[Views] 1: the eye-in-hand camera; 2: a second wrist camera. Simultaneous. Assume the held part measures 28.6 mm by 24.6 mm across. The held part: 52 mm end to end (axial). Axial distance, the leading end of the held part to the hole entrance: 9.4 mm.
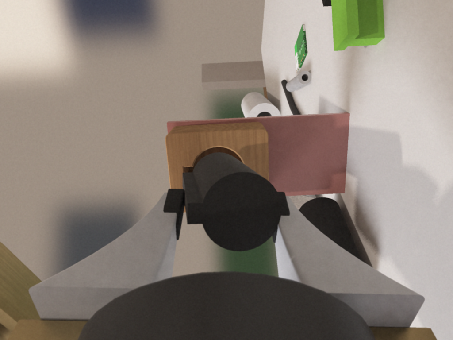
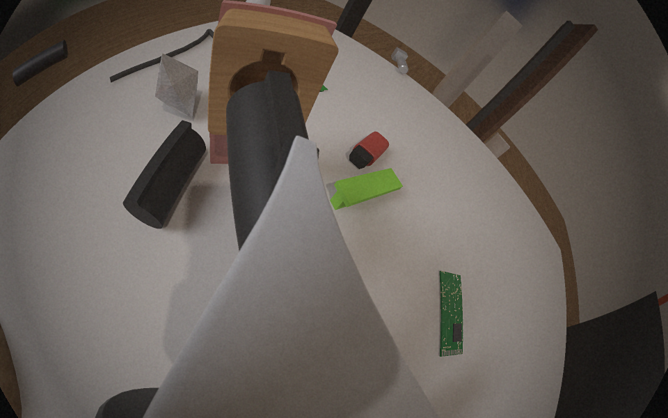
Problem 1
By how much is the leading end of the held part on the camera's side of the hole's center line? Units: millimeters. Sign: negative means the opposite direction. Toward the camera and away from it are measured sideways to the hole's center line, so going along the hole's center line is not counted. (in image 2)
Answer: -0.1
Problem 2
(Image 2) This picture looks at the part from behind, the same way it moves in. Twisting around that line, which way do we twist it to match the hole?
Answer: Counterclockwise.
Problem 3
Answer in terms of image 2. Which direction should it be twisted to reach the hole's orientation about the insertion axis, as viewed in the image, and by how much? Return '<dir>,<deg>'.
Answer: counterclockwise,4.7
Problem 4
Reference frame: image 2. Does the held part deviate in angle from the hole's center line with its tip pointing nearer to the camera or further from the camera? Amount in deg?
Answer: nearer, 10.2°
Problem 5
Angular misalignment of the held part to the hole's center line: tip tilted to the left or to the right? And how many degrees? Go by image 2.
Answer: left, 5.7°
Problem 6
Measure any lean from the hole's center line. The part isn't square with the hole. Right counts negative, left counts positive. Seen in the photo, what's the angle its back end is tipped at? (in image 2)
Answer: -5.7°
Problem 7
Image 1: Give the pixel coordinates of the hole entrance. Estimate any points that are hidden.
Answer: x=218, y=172
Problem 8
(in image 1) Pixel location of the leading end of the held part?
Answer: x=218, y=179
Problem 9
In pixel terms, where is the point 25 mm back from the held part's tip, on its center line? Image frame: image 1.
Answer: x=227, y=191
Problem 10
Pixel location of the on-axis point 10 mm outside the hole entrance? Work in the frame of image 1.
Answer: x=218, y=179
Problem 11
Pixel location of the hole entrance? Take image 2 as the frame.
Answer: x=263, y=92
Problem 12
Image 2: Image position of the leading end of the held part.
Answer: x=263, y=108
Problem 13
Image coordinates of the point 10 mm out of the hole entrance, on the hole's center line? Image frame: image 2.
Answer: x=263, y=108
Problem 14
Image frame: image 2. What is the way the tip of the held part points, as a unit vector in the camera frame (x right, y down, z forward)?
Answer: [-0.23, -0.95, 0.23]
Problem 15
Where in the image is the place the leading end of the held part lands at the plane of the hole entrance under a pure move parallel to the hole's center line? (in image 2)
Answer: x=263, y=92
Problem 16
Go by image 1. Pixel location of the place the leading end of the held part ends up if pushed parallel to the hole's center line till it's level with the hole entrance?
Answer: x=218, y=172
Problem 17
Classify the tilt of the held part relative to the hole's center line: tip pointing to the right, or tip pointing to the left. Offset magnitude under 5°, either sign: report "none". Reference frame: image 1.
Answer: left
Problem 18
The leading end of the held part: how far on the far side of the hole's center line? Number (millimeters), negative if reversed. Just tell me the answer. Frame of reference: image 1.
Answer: 0.1
